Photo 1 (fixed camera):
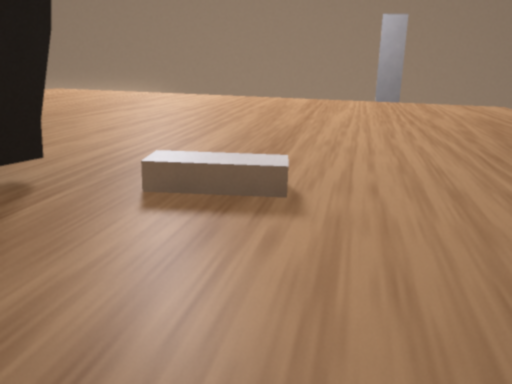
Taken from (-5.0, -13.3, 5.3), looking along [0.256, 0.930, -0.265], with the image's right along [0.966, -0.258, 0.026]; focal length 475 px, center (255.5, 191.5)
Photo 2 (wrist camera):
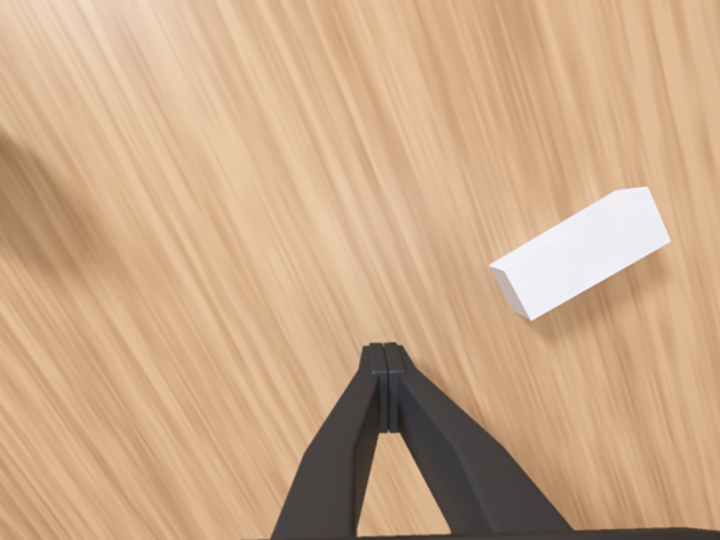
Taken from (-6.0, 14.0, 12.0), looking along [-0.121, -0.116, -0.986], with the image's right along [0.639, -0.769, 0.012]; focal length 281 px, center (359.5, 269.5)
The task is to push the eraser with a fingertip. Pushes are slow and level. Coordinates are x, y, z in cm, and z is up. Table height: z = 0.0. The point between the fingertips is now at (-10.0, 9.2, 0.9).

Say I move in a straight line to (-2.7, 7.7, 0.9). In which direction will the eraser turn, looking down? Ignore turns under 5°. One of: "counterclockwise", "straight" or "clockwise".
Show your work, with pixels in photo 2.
The push goes from (382, 368) to (529, 260).
In photo 2, it goes mostly right.
The center of mass is at (574, 254).
The push's line passes above the center of mass.
Pushing right, above the center of mass, turns it clockwise.
Answer: clockwise

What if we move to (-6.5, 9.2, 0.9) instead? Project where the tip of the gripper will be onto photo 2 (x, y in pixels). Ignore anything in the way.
(438, 307)

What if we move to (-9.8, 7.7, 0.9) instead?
(413, 387)

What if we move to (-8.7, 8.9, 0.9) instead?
(409, 350)
